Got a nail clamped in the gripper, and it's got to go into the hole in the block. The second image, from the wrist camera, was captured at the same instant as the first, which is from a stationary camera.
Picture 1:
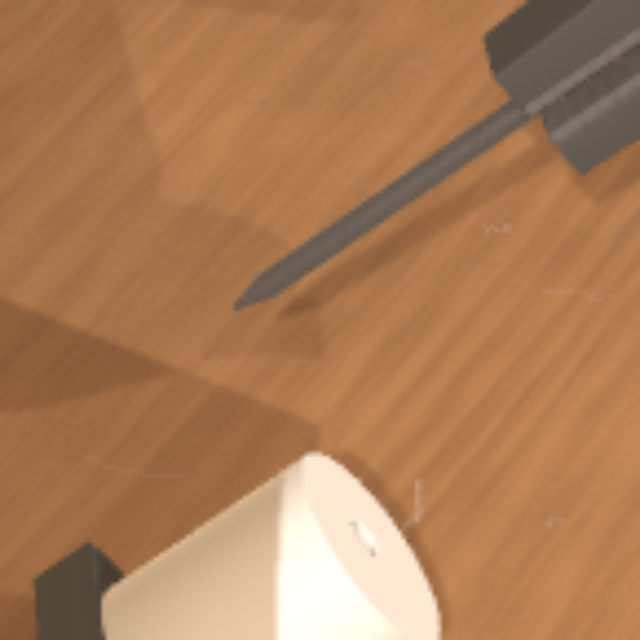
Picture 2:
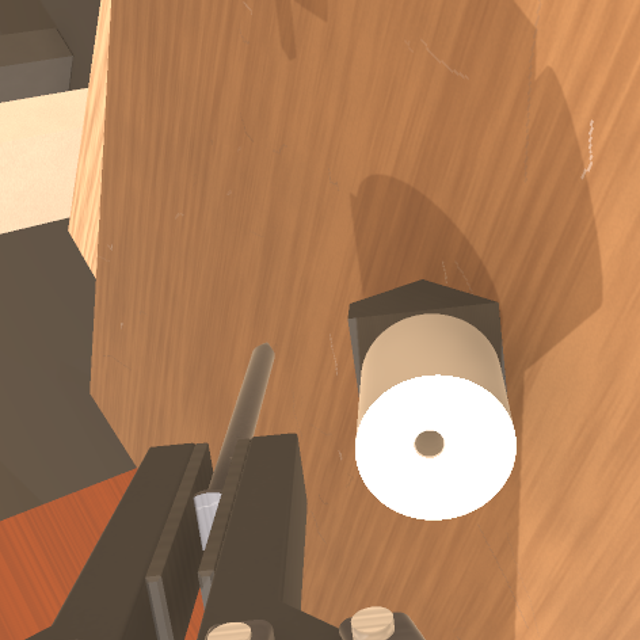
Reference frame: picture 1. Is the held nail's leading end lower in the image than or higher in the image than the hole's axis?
higher
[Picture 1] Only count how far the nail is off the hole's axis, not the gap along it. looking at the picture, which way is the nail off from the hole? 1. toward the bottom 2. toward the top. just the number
2
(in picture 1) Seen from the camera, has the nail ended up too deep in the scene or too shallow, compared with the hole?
Too deep
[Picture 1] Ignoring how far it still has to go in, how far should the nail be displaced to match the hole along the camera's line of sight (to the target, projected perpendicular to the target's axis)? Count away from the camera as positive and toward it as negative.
-6.4 mm
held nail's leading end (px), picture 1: (232, 309)
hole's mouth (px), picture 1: (365, 537)
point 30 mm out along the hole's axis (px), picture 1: (527, 428)
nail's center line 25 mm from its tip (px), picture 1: (365, 217)
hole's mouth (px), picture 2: (429, 444)
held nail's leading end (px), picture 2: (266, 343)
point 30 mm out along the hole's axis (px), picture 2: (433, 515)
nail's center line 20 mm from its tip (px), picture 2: (255, 382)
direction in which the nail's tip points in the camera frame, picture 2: [-0.10, -0.34, 0.93]
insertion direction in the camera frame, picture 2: [-0.10, -0.34, 0.93]
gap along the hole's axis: 1.3 mm
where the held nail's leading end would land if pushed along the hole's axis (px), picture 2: (267, 341)
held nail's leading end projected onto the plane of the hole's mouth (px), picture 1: (226, 313)
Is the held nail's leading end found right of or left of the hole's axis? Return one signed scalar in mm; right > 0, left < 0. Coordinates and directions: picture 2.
-34.8
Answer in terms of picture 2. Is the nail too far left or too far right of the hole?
left
